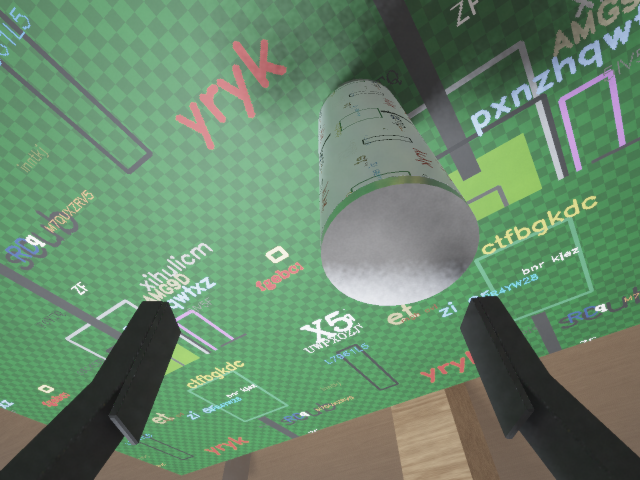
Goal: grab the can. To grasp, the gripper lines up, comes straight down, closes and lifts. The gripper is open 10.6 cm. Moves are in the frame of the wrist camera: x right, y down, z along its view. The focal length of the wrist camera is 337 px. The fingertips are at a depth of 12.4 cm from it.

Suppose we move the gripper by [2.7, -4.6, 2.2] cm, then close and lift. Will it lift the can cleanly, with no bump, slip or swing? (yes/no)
yes
